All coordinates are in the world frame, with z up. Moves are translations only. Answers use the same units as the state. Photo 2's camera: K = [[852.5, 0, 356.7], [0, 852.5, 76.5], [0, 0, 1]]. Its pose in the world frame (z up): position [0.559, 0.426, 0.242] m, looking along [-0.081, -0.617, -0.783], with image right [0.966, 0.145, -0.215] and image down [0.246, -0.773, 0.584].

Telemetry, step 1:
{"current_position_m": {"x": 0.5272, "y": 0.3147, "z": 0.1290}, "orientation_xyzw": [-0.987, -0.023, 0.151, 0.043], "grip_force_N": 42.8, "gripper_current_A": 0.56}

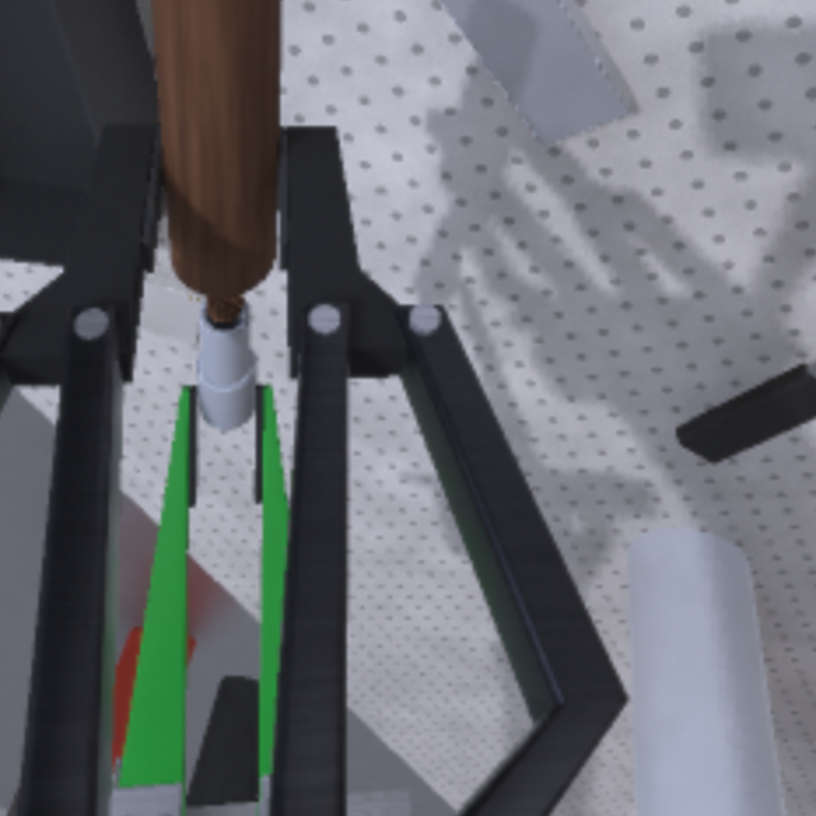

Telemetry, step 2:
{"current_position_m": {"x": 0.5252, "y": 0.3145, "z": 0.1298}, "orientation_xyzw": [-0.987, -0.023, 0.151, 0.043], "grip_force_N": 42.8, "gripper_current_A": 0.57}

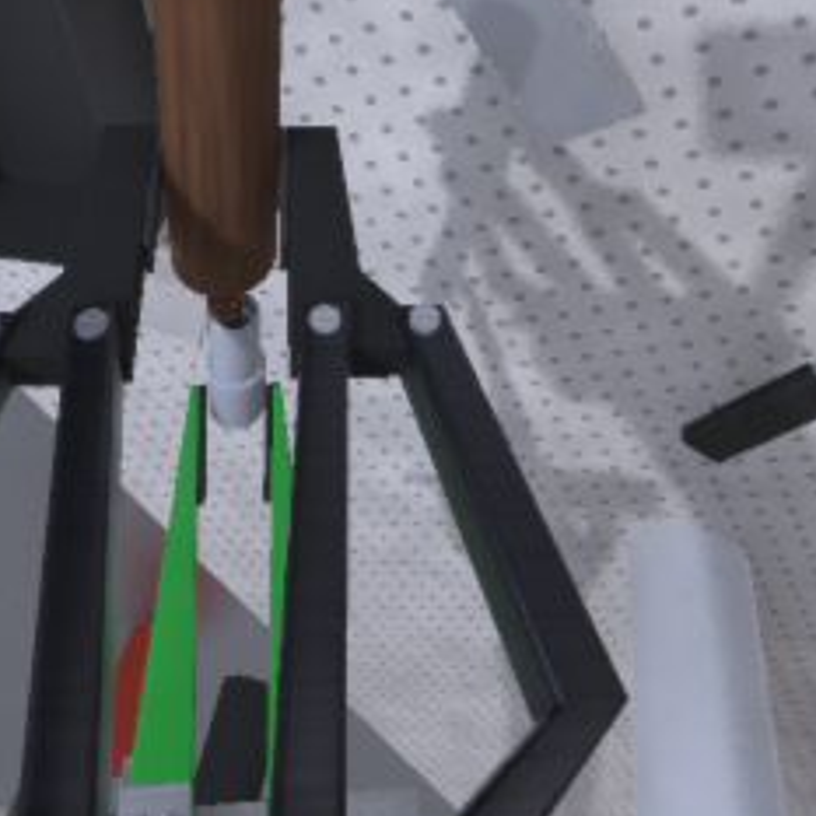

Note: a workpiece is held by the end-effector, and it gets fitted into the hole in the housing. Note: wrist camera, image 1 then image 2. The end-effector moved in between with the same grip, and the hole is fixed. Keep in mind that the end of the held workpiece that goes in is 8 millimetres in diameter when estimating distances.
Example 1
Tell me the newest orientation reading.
[-0.987, -0.023, 0.151, 0.043]
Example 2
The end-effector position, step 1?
{"x": 0.5272, "y": 0.3147, "z": 0.1290}
